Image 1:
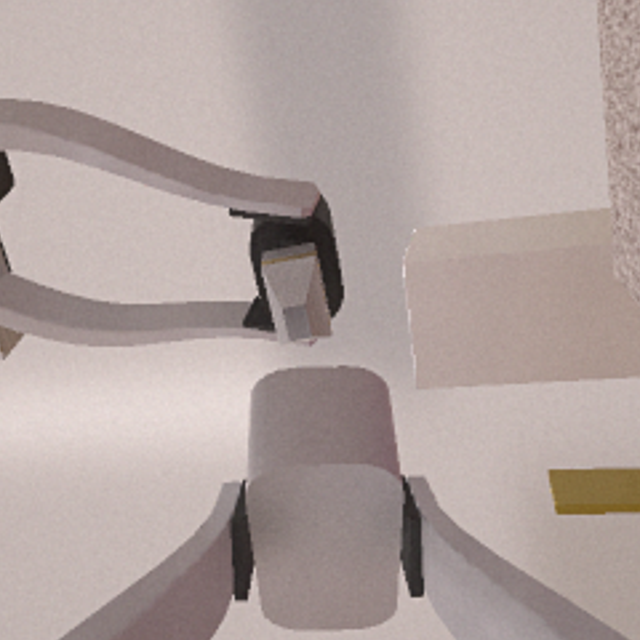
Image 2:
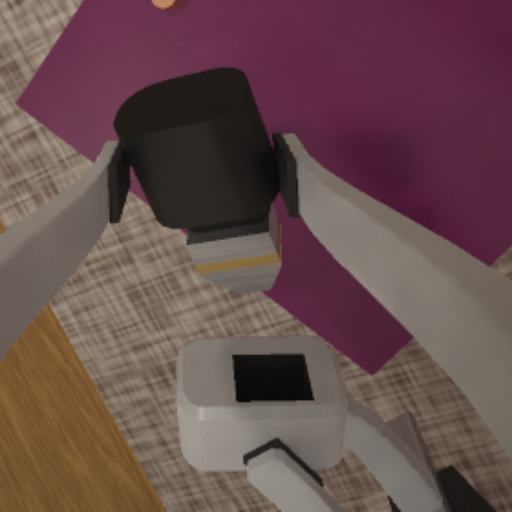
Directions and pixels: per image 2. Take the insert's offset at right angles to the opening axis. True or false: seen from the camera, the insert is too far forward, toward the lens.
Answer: True

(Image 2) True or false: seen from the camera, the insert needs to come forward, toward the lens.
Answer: False

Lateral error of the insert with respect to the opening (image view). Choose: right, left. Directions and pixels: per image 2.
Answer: Left

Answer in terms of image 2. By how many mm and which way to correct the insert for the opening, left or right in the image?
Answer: 4.6 mm right

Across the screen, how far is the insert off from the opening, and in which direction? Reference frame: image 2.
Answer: 4.6 mm to the left

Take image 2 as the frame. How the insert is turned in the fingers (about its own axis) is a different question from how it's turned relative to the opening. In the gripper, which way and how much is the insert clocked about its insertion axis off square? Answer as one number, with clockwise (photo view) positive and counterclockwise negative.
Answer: 9°

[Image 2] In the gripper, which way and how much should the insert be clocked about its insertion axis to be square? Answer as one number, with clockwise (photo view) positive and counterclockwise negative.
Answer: -9°

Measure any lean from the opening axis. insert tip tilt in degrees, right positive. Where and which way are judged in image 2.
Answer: 17

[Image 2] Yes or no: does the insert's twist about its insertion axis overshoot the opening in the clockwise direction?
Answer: Yes

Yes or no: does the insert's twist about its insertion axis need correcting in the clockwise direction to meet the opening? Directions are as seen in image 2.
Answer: No

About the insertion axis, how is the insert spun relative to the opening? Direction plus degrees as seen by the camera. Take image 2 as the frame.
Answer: CW 9°
